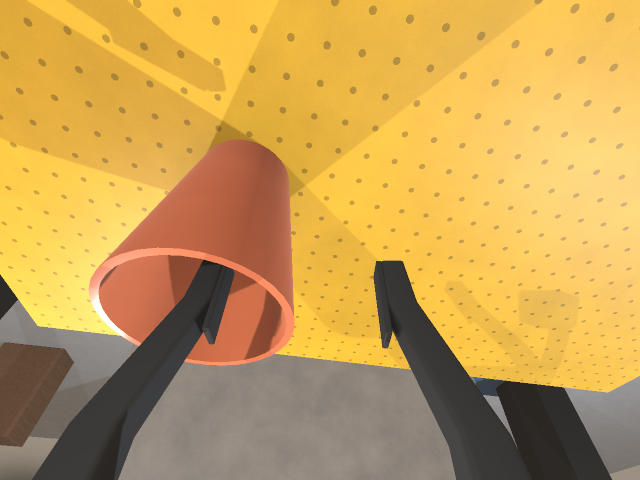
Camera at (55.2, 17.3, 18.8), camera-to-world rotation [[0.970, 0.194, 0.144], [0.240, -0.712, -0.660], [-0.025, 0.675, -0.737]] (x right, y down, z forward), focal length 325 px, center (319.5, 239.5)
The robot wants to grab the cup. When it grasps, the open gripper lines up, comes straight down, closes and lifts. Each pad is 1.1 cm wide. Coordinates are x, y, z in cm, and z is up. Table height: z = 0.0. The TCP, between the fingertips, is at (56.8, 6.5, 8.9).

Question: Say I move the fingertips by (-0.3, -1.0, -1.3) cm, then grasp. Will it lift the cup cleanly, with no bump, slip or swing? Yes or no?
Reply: Yes

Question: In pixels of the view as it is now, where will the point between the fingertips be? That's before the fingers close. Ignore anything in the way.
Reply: (294, 260)

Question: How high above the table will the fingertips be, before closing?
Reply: 7.5 cm
